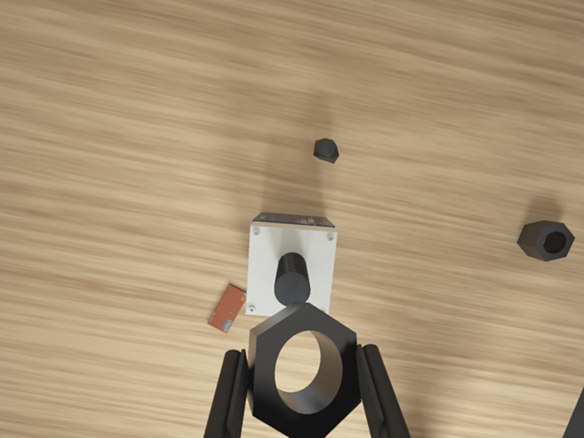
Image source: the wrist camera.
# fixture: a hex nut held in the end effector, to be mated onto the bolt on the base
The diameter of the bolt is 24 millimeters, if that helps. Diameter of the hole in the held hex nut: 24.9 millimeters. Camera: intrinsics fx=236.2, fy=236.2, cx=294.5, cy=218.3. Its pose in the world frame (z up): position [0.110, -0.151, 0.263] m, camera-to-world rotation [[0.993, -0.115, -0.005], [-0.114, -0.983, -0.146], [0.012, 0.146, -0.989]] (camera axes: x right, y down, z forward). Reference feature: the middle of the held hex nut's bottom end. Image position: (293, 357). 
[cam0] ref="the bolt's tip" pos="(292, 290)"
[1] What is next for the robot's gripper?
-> Tilt the hex nut's rear end 16° left and 27° farther from the camera, pivoting on its leading end. Move the hex nut 6.9 mm closer to the camera. Then slide it straight on.
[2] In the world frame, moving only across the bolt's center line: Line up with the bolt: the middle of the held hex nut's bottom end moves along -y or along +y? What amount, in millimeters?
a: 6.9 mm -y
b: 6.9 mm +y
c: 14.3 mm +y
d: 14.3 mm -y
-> b
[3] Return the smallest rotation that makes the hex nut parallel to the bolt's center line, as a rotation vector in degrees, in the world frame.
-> [25, -20, 0]
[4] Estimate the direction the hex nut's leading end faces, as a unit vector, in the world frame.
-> [-0.33, -0.41, -0.85]
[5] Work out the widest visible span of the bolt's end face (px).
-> 35 px
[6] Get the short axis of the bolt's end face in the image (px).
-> 33 px
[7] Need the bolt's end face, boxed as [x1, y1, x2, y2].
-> [274, 274, 309, 307]
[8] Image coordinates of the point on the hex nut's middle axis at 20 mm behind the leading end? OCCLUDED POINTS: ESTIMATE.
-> (309, 369)
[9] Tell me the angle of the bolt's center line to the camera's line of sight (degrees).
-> 25°
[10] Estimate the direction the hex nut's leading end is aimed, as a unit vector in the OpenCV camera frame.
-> [-0.29, 0.31, 0.90]
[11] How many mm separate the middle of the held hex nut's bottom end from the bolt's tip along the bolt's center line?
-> 48.7 mm
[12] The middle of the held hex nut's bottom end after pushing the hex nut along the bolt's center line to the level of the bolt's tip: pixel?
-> (292, 301)
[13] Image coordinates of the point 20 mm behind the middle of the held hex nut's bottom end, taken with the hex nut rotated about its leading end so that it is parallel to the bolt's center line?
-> (293, 399)
